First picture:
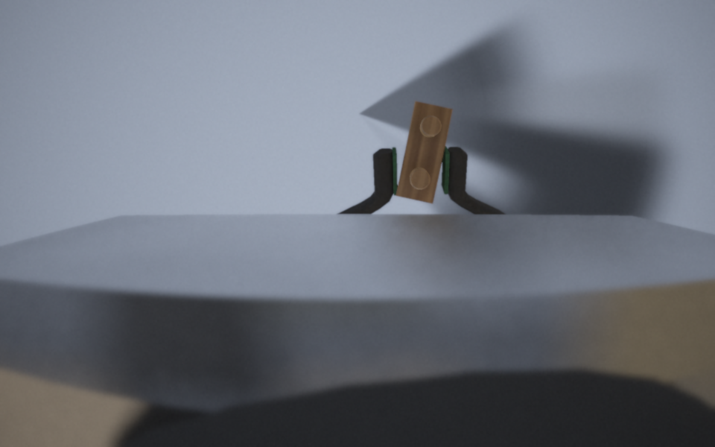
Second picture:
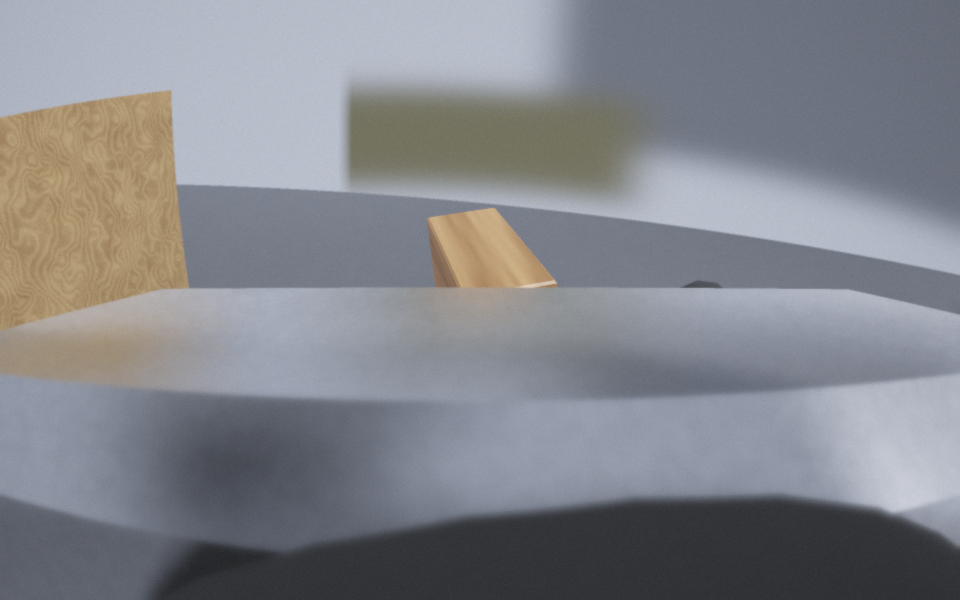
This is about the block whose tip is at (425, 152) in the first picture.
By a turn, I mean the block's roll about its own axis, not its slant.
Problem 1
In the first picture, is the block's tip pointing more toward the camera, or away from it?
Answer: Toward

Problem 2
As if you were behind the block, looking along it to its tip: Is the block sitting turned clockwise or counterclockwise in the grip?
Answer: Counterclockwise

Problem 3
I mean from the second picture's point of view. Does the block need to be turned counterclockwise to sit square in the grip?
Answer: No

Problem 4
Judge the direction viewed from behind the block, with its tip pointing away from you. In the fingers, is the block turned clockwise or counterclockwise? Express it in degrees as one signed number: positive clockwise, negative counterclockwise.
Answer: -13

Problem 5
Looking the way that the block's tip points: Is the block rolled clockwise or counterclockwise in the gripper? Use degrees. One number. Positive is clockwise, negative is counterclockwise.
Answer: -13

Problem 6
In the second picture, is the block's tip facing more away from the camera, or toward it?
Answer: Away
